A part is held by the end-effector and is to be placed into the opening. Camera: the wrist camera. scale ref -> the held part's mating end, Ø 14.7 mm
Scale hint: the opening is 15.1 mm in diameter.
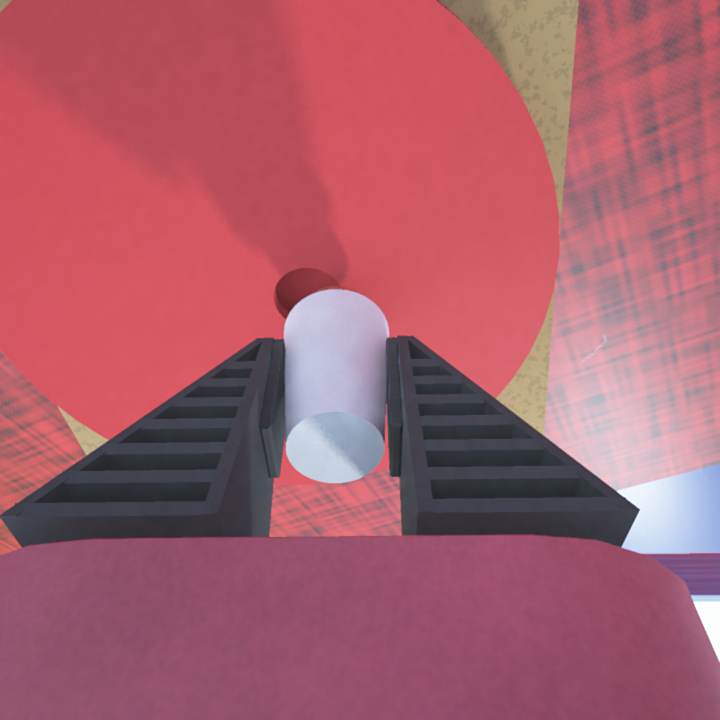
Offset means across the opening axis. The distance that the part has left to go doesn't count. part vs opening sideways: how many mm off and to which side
6 mm, right

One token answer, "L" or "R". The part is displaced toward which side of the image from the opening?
R

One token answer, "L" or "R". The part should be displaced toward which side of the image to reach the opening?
L

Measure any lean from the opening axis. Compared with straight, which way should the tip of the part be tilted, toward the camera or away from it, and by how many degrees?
Toward the camera, 2°

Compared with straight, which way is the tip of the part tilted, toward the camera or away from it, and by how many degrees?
Away from the camera, 2°

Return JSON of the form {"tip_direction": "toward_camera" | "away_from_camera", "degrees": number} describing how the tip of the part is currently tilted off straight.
{"tip_direction": "away_from_camera", "degrees": 2}
